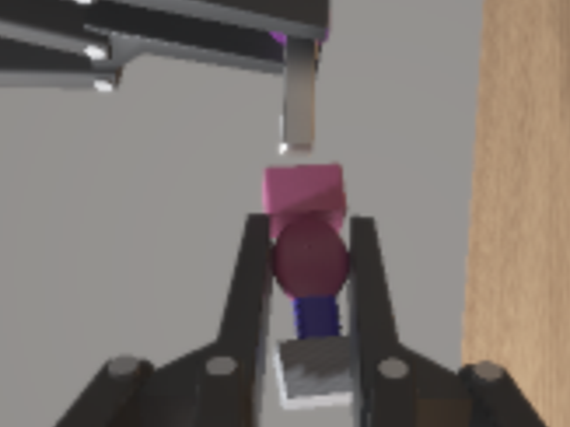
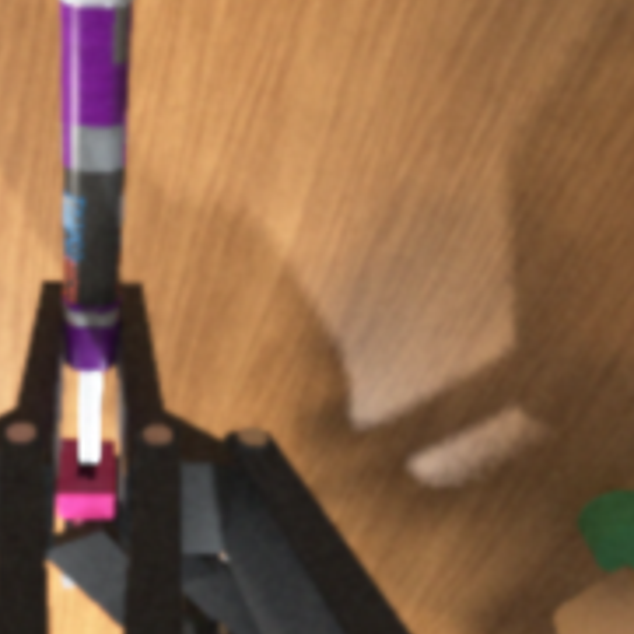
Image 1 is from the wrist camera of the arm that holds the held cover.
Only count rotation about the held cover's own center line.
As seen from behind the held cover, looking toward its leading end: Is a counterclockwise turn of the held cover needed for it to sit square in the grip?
Yes
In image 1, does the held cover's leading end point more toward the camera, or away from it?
Away
